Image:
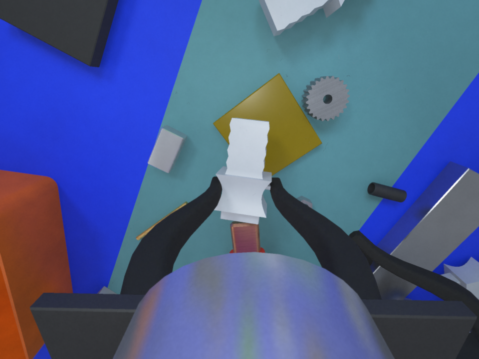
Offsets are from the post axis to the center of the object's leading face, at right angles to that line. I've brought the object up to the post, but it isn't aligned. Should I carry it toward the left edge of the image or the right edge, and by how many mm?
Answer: The right edge, 3 mm

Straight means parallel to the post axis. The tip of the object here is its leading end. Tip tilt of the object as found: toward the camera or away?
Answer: As found, the tip is tilted 6° toward the camera.

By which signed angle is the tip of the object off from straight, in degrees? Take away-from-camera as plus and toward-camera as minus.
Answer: -6°

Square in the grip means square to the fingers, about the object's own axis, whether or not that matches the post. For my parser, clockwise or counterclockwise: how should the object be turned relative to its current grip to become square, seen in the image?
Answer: counterclockwise

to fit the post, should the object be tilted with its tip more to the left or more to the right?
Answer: right

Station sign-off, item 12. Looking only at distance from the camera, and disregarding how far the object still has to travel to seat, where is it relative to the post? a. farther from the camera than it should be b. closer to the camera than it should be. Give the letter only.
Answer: b

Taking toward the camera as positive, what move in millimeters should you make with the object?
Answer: -3 mm

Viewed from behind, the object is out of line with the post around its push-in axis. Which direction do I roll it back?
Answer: Counterclockwise

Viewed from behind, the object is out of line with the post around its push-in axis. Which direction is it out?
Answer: Clockwise

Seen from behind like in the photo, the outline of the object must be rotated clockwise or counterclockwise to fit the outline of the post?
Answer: counterclockwise
